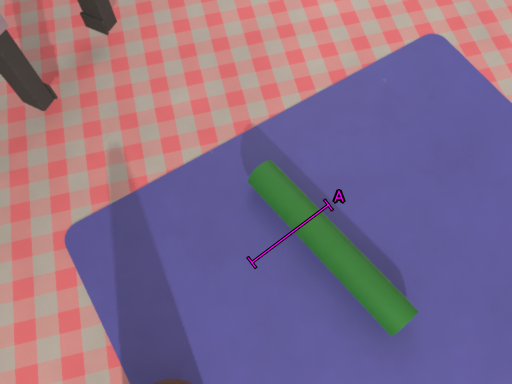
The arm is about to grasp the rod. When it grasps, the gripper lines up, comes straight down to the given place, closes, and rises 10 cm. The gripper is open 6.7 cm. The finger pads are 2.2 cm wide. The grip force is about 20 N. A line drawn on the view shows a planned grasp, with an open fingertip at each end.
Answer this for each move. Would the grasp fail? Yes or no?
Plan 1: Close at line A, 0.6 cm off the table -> No
